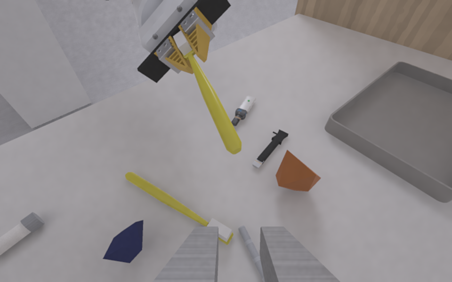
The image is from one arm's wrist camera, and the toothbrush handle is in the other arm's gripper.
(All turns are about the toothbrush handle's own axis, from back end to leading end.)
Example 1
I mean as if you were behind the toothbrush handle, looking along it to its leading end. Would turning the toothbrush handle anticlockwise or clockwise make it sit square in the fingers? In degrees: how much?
clockwise, 10 deg
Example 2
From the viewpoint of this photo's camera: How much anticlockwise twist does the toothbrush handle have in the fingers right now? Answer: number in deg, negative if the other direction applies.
-10
